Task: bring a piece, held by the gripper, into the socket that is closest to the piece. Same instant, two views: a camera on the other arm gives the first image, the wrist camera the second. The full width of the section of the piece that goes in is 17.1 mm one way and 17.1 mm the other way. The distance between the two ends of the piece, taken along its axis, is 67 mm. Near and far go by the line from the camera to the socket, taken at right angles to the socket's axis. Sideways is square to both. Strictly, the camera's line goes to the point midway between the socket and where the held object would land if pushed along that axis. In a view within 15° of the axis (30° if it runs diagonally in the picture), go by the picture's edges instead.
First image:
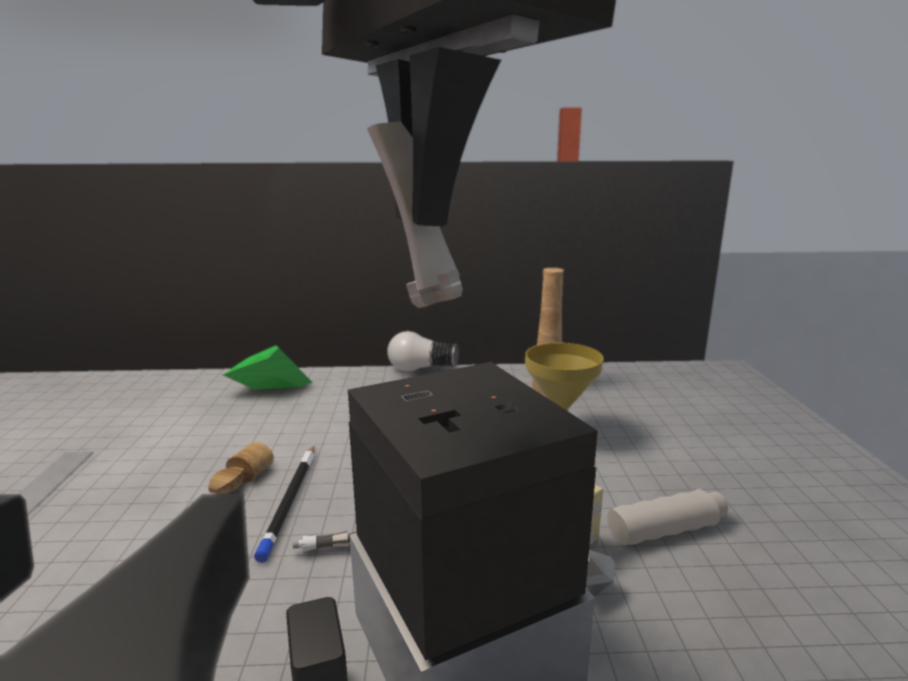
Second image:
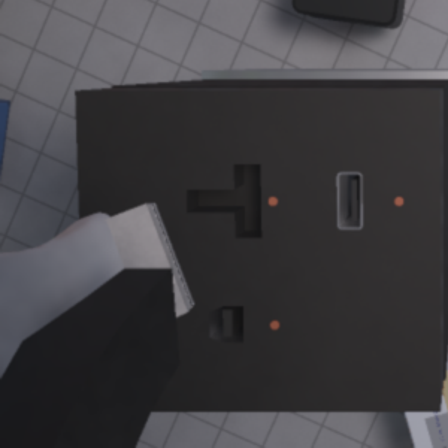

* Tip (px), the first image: [444, 299]
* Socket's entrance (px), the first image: [445, 422]
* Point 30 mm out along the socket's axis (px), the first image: [444, 353]
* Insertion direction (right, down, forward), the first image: [0.00, 0.94, 0.34]
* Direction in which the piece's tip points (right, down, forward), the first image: [0.29, 0.94, 0.17]
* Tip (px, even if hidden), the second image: [121, 274]
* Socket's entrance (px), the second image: [223, 201]
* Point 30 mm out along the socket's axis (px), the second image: [165, 234]
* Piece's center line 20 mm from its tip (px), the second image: [86, 292]
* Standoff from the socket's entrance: 51 mm
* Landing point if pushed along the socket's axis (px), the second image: [234, 206]
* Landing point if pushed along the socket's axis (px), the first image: [445, 419]
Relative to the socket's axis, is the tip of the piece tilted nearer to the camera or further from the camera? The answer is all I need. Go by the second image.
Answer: Further
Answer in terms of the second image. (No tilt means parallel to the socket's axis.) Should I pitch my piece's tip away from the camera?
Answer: No.
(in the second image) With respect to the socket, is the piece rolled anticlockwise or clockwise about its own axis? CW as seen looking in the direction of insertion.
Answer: Anticlockwise
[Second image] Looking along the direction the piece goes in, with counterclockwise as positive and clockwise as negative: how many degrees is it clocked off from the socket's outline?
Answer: 21.2°
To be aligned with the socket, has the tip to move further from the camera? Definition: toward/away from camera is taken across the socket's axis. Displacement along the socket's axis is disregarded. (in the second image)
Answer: Yes
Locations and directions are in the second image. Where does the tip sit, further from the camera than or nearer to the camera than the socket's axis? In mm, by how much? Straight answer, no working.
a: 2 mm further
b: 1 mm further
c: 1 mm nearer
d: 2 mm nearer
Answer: d
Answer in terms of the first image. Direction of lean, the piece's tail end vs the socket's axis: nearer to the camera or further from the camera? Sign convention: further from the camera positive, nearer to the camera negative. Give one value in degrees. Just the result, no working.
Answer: 9.8
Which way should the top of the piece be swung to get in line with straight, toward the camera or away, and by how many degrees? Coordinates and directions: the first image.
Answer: Toward the camera, 9.8°
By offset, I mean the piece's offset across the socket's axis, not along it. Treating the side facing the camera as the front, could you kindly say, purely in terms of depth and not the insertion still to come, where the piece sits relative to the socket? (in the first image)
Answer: Behind it
